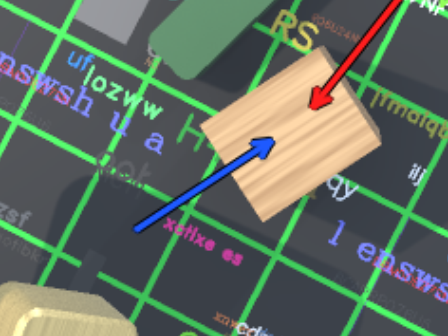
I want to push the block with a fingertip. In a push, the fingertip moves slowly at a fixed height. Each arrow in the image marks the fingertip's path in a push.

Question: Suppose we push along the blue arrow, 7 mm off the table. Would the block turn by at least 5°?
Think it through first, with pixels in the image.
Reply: The push goes from [136, 229] to [270, 141].
In the image, it goes mostly right.
The center of mass is at [295, 128]. Projected to the push's height, it's at [298, 123].
The push's line passes through the center of mass.
Pushing right, through the center of mass, slides it with almost no turn.
Answer: No
